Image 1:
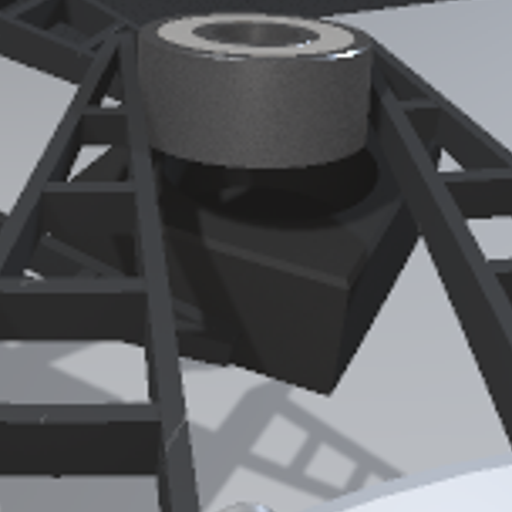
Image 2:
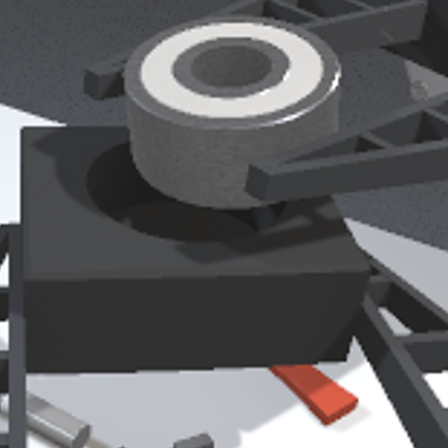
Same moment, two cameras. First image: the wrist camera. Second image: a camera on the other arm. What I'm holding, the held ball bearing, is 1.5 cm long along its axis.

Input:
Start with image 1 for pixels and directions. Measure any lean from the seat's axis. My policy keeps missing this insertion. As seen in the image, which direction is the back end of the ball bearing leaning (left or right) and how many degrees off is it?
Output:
Left, 2 degrees
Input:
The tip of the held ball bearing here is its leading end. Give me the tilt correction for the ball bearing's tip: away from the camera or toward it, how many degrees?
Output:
Away from the camera, 11°
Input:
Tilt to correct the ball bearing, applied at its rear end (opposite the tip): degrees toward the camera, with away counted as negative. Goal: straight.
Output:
11°
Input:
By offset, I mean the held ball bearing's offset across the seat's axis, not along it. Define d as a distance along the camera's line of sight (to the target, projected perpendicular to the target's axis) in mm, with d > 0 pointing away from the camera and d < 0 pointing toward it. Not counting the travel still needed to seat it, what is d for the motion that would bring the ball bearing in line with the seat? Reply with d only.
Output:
6.4
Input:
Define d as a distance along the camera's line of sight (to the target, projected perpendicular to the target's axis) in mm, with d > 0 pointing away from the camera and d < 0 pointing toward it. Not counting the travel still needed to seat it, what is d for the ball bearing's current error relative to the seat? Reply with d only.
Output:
-6.4
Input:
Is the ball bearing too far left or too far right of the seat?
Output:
left
